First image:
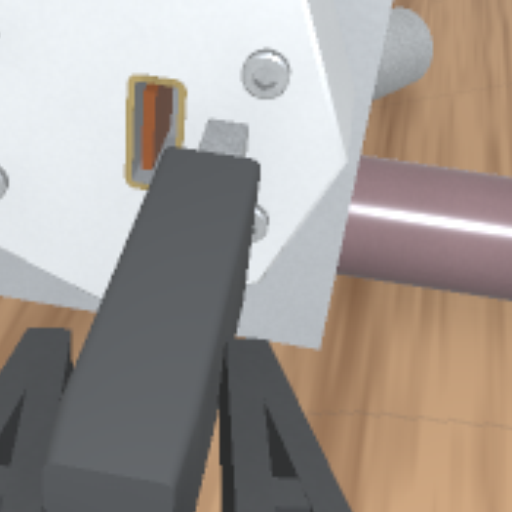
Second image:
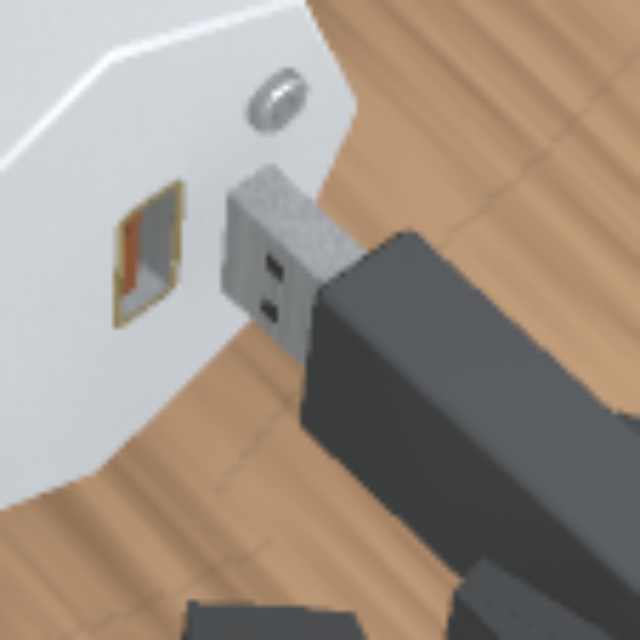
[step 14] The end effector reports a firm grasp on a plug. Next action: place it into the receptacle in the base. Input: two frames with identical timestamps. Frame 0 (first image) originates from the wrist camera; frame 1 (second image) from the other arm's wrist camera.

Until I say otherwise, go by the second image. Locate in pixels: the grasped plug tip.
[244, 226]
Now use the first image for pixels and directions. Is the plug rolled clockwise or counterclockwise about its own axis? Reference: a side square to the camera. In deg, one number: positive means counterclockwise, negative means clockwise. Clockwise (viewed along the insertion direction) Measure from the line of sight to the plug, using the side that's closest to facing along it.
9.9
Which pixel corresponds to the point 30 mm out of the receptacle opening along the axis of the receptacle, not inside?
[84, 296]
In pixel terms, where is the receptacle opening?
[154, 136]
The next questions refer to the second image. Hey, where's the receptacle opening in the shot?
[147, 254]
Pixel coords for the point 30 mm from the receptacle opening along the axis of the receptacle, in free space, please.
[422, 515]
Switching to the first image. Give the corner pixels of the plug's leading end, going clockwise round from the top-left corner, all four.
[208, 117], [250, 123], [238, 218], [200, 212]
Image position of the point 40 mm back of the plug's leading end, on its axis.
[148, 417]
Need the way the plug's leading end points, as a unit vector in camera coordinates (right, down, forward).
[0.16, -0.65, 0.74]
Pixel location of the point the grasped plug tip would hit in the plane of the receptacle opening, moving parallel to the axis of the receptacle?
[226, 162]
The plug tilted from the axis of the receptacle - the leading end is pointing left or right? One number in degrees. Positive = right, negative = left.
0.0
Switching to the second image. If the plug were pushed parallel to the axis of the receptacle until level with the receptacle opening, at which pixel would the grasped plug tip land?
[230, 213]
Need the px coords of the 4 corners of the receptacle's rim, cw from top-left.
[125, 220], [176, 186], [169, 287], [120, 321]
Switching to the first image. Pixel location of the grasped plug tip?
[224, 169]
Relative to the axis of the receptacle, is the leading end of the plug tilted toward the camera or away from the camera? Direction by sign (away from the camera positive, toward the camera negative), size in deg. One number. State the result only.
0.0
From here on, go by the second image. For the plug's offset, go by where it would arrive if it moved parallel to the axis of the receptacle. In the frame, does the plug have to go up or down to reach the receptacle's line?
It has to go down in the frame.
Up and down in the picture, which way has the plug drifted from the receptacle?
Up
